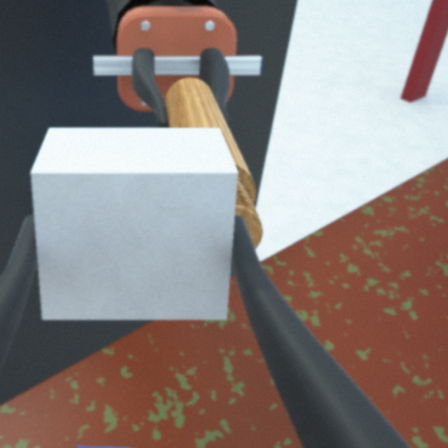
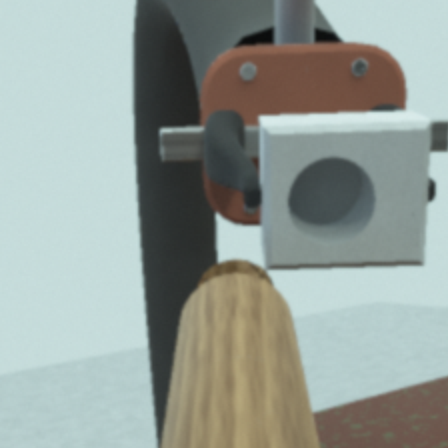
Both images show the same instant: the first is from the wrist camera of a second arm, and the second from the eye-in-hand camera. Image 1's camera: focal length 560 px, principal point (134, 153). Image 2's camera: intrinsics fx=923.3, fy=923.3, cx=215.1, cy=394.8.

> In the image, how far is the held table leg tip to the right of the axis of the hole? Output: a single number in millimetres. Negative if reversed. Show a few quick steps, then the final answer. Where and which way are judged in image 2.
Leading end at (235, 296), hole at (331, 201)
Gap along the axis ≈ 10.8 mm
Pushed straight in, it lands at (235, 282)
Its miss has a component of 94.2 px left
Scale that way ≈ 4.89 px/mm
Offset = 94.2 / 4.89 = 19.3 mm
Answer: -19.3
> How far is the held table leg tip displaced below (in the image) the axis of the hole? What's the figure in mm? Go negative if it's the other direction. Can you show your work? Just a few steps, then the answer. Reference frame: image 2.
Leading end at (235, 296), hole at (331, 201)
Gap along the axis ≈ 10.8 mm
Pushed straight in, it lands at (235, 282)
Its miss has a component of 80.9 px toward the bottom of the picture
Scale that way ≈ 4.84 px/mm
Offset = 80.9 / 4.84 = 16.7 mm
Answer: 16.7
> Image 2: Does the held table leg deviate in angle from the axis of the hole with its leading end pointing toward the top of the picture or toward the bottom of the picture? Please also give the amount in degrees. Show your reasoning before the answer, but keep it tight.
Leading end at (235, 296)
50 mm back along its center line: (238, 390)
If it were straight, that would be at (238, 390)
The difference has a component of 0.0 px toward the top of the picture
At about 6.32 px/mm, that's 0.0 / 6.32 = 0.0 mm
Its rear end leans asin(0.0 / 50) = 0° that way
Answer: 0°
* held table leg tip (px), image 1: (231, 234)
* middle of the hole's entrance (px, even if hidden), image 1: (148, 194)
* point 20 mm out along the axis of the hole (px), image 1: (146, 157)
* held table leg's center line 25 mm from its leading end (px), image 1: (216, 188)
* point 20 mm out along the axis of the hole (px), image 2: (343, 221)
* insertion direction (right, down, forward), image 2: [0.01, -0.37, 0.93]
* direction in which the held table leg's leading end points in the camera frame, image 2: [0.01, -0.37, 0.93]
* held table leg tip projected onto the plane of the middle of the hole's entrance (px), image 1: (238, 260)
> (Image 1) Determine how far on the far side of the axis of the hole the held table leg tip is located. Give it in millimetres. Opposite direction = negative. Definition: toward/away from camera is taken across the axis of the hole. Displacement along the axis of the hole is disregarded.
19.9
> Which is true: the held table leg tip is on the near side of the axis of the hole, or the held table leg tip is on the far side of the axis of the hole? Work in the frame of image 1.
far side
